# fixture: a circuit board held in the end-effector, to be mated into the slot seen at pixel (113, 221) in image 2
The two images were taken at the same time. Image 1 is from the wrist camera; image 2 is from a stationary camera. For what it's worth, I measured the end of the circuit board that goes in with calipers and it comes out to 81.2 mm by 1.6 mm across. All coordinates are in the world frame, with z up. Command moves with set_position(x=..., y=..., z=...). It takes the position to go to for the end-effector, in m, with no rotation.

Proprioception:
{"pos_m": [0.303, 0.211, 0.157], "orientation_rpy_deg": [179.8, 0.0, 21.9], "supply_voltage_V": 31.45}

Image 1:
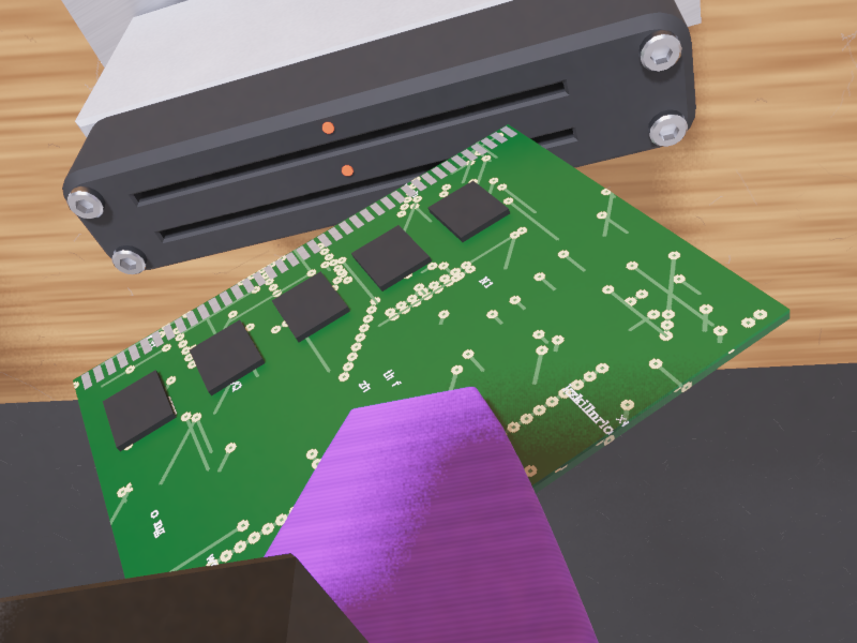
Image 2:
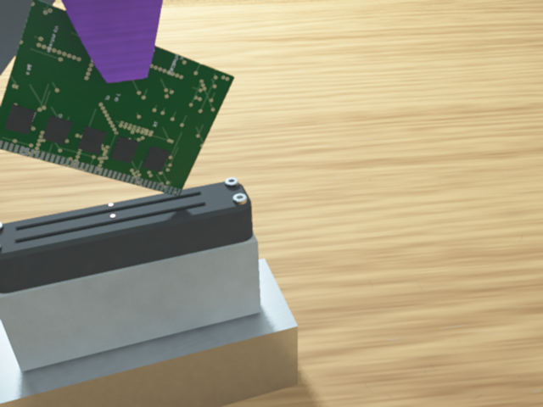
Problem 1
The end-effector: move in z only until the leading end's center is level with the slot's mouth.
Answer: set_position(x=0.303, y=0.211, z=0.134)

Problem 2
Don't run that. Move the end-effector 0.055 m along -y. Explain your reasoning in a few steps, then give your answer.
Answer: Now at [0.303, 0.211, 0.157]
Move by [0.000, -0.055, 0.000]
x: 0.303 + 0.000 = 0.303
y: 0.211 - 0.055 = 0.156
z: 0.157 + 0.000 = 0.157
=> set_position(x=0.303, y=0.156, z=0.157)
